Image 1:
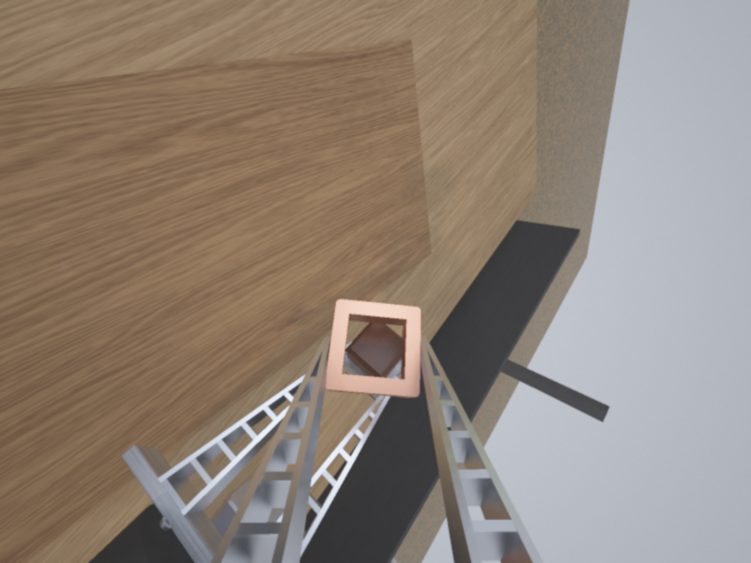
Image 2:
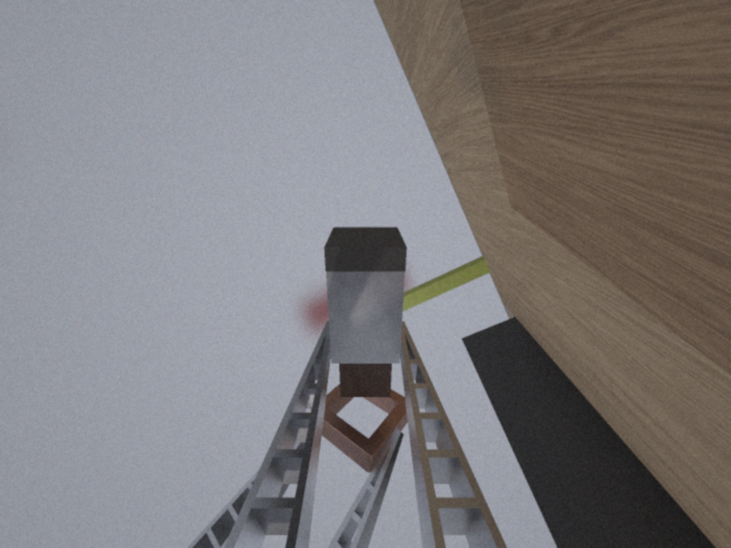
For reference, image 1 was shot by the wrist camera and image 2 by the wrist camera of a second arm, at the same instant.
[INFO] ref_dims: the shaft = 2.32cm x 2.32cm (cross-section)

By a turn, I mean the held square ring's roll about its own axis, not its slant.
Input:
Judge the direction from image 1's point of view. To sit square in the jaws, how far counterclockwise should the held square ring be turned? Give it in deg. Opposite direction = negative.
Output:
5
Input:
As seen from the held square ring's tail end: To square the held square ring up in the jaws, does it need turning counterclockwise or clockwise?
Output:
Counterclockwise
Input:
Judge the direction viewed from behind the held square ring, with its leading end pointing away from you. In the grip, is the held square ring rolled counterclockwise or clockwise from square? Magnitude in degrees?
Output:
Clockwise, 5 degrees
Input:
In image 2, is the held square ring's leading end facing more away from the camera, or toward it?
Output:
Toward
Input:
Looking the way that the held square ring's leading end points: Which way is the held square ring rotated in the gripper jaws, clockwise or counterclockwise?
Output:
Clockwise
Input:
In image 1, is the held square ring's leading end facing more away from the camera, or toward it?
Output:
Away
